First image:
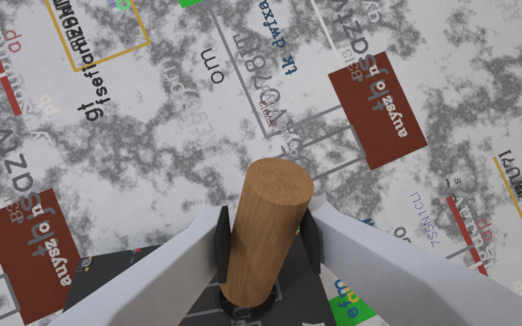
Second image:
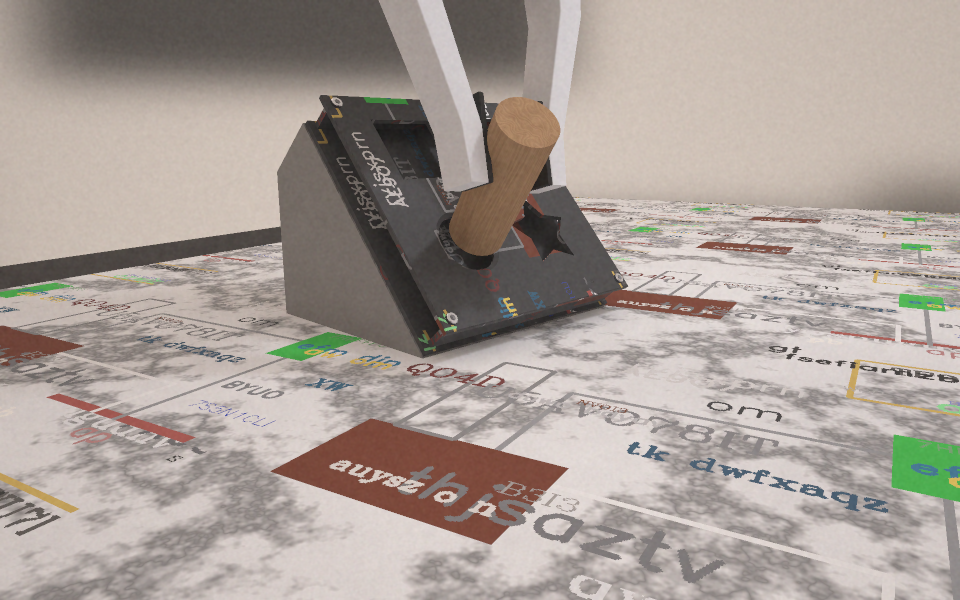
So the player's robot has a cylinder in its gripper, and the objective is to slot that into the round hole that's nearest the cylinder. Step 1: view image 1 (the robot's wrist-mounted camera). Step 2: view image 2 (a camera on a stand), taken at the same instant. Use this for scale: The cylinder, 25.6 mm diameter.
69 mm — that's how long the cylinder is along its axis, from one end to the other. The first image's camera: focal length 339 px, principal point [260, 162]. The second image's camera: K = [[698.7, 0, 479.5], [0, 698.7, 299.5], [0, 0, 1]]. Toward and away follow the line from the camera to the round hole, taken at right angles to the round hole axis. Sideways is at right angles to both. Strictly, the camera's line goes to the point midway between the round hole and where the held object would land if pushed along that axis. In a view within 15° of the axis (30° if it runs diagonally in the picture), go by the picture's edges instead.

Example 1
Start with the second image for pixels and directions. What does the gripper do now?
Tilt the cylinder's tail end 11° to the right and 12° further from the camera, pivoting on its tip. Then slide it straight in.
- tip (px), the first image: [245, 282]
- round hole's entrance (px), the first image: [247, 290]
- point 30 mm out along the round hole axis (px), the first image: [240, 252]
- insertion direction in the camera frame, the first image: [0.07, 0.80, 0.60]
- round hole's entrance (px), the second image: [468, 241]
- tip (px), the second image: [476, 232]
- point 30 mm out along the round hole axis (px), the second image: [504, 201]
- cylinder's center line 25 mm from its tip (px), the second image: [493, 197]
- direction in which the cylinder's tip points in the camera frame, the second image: [-0.28, 0.51, 0.81]
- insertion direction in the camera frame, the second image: [-0.53, 0.52, 0.67]
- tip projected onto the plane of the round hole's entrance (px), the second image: [468, 241]
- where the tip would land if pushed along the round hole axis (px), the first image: [247, 290]

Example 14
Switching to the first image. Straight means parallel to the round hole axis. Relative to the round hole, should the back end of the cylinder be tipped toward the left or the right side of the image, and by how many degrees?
Toward the left side, 16 degrees

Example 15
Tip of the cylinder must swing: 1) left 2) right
2
